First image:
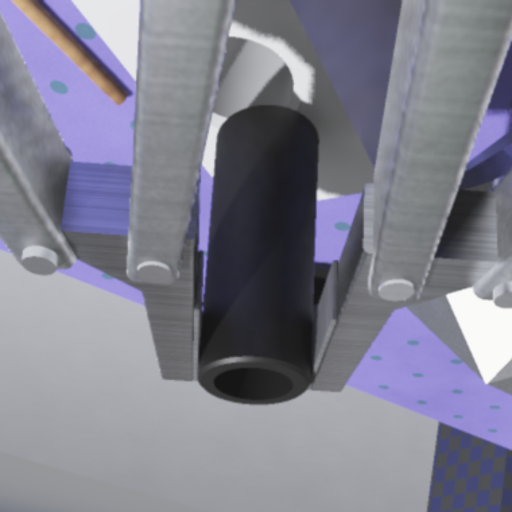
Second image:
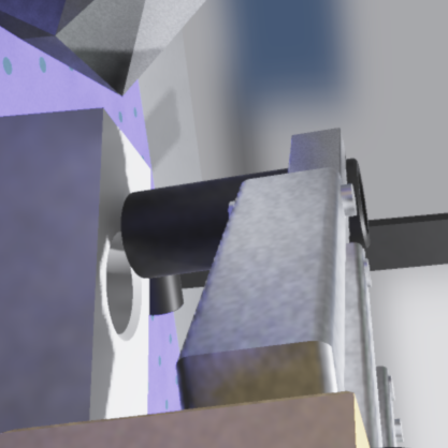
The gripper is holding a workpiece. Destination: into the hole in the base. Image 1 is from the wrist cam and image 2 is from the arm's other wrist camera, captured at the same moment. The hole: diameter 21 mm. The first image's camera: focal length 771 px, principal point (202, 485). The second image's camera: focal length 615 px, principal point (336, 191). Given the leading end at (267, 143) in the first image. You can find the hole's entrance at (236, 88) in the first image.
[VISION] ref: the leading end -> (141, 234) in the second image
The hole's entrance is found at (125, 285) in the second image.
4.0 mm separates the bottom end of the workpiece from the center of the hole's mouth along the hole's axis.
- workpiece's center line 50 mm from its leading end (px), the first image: (253, 382)
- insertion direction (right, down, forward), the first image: [0.19, -0.96, 0.21]
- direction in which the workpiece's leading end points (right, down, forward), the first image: [0.07, -0.96, 0.28]
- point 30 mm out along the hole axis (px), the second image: (260, 272)
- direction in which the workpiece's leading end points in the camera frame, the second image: [-0.98, 0.15, 0.10]
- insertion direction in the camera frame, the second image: [-1.00, 0.09, -0.03]
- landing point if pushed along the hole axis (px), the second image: (123, 236)
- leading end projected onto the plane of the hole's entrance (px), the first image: (270, 125)
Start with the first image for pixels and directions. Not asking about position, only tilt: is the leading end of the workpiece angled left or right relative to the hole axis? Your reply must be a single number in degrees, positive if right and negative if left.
-7
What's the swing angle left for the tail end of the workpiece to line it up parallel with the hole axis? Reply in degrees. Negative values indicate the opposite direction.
7
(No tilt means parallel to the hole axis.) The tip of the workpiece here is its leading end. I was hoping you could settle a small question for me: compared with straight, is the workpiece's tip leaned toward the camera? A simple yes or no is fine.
No
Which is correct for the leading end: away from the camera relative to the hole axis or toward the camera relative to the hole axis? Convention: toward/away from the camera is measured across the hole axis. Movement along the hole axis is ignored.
away
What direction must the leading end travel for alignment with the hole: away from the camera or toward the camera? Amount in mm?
toward, 8 mm
